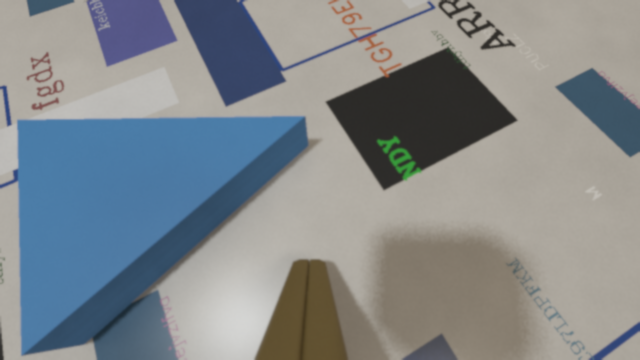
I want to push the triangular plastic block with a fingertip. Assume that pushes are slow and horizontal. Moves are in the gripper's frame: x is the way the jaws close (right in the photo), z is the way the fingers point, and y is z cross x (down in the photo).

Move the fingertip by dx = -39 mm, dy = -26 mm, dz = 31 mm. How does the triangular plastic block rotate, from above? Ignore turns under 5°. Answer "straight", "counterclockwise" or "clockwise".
counterclockwise

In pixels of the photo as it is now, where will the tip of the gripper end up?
[201, 149]

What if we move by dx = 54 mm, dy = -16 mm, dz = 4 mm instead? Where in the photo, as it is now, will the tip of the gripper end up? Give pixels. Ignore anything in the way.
[496, 213]
